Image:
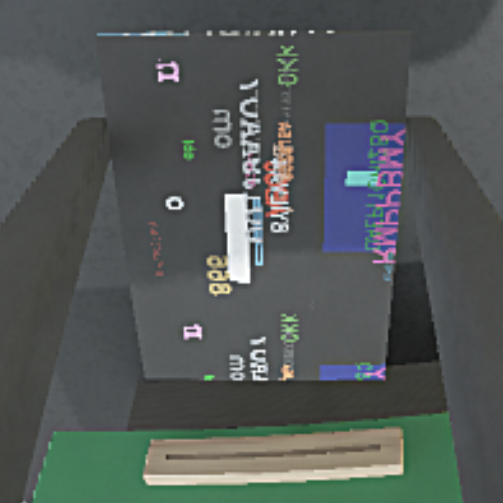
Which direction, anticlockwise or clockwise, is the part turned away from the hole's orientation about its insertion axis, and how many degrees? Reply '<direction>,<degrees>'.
anticlockwise,4
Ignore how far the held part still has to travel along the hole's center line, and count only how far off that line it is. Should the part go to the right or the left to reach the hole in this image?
The left
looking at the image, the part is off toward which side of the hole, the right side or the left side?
the right side
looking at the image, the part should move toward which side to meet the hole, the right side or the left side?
the left side
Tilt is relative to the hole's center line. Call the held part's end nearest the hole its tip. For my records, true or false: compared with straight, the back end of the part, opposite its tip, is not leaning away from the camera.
True
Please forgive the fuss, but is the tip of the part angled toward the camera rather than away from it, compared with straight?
No
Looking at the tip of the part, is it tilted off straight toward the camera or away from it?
Away
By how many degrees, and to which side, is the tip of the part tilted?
9° to the left
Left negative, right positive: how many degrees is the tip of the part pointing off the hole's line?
-9°
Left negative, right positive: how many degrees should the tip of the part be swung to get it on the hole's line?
9°
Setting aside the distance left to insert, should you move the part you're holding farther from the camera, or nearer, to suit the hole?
Farther
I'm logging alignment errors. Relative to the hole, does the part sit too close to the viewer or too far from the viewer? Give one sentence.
It sits too close to the viewer.
